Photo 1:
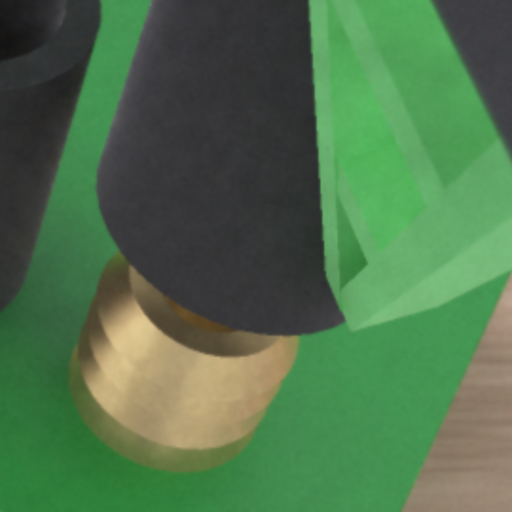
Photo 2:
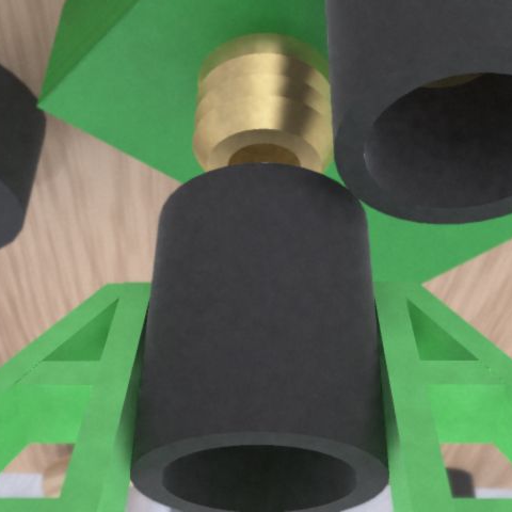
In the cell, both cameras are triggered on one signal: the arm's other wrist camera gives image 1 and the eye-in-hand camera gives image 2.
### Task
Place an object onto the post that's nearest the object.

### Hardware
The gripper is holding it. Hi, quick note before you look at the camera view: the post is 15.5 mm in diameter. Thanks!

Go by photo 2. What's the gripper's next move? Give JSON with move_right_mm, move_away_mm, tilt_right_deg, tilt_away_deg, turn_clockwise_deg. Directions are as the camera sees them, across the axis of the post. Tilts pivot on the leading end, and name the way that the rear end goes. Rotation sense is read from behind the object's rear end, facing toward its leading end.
{"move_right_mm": 0.0, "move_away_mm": 0.0, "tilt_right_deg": 0, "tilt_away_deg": 0, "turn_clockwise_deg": 0}
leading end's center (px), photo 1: (244, 216)
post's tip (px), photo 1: (211, 289)
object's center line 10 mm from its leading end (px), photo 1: (294, 108)
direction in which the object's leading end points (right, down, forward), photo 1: [-0.35, 0.50, 0.79]
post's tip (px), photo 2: (264, 167)
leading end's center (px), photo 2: (263, 227)
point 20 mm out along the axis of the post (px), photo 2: (261, 338)
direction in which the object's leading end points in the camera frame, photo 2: [0.00, -0.78, 0.62]
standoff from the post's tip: 7.8 mm
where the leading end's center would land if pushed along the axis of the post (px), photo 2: (264, 167)
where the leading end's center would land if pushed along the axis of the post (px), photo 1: (211, 289)
